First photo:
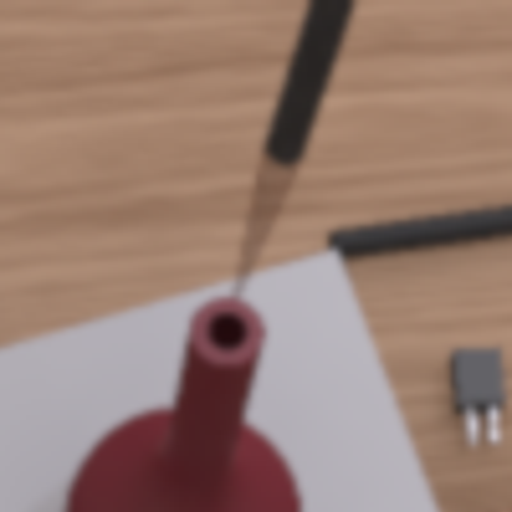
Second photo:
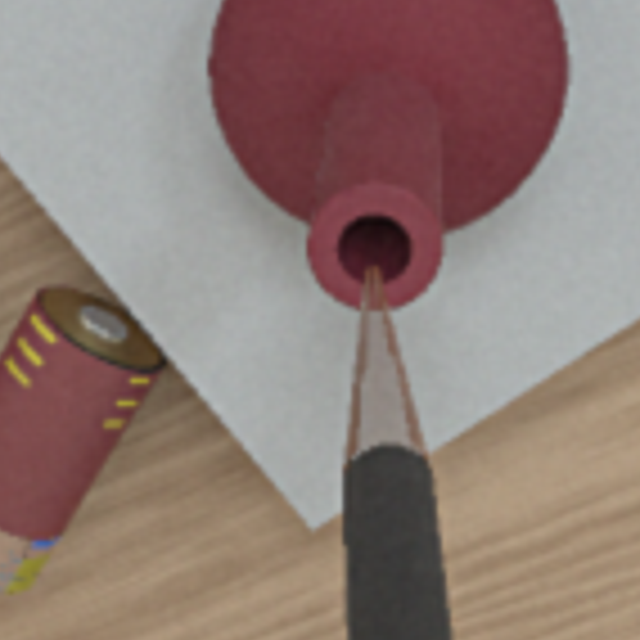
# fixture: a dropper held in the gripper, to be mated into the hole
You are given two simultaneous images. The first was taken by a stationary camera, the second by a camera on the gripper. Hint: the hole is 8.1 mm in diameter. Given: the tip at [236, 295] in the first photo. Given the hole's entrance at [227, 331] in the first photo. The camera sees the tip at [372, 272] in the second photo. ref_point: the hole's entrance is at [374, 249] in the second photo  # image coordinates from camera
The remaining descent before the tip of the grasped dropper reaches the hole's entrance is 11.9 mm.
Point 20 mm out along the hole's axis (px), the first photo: [238, 280]
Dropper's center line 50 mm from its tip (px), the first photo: [280, 159]
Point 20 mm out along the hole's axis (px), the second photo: [370, 309]
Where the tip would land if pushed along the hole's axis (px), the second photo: [374, 238]
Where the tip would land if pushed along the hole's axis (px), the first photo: [229, 325]

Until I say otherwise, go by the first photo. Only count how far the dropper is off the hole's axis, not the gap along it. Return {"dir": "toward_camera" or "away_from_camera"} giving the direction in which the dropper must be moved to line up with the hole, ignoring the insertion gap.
{"dir": "toward_camera"}

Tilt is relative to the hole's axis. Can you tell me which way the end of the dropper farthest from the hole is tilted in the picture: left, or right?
Right

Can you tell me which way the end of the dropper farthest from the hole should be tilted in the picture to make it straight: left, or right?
Left

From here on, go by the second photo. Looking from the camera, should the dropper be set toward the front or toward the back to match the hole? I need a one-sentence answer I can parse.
It should be set toward the back.

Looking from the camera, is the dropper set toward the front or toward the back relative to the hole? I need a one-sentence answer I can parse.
It is set toward the front.

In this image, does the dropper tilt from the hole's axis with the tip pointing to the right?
No

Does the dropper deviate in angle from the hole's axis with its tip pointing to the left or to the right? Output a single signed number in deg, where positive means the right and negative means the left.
-3
